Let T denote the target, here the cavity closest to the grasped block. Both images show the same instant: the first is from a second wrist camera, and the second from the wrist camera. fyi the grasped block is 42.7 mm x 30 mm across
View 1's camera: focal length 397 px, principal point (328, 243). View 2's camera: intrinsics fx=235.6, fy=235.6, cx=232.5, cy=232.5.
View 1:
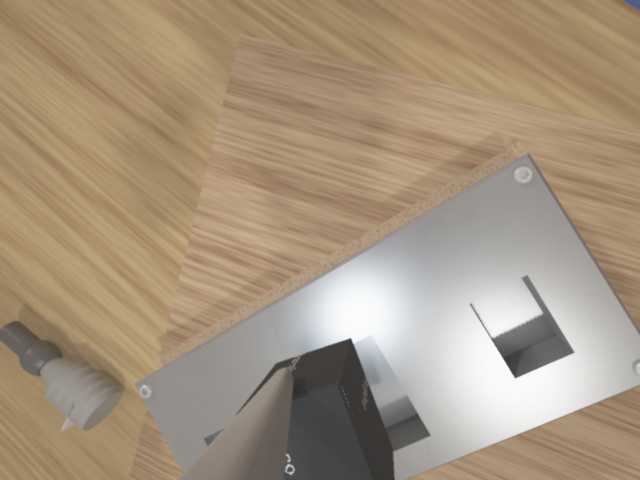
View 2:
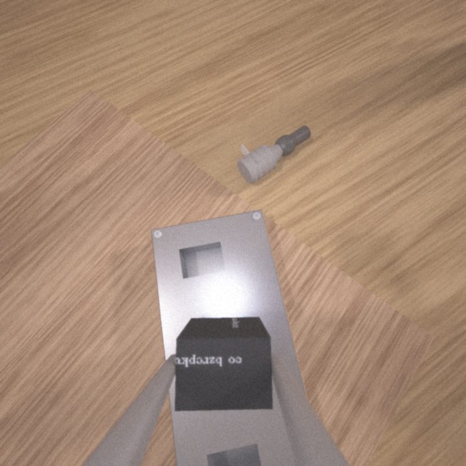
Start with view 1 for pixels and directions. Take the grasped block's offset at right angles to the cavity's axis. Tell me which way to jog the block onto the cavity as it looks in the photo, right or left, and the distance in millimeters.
Right, 11 millimeters

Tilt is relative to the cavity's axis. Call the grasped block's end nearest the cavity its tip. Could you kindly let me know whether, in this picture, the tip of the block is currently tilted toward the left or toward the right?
The tip is tilted toward the left.

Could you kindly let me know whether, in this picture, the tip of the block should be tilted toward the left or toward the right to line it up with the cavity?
The tip should be tilted toward the right.

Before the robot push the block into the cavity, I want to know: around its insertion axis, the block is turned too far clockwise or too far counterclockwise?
Too far clockwise

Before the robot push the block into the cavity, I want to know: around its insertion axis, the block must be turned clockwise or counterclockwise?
Counterclockwise

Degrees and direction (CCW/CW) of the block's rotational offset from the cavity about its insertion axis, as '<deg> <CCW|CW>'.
10.2 CW

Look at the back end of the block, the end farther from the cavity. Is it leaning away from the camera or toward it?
Toward it

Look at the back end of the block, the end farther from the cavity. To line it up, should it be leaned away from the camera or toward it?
Away
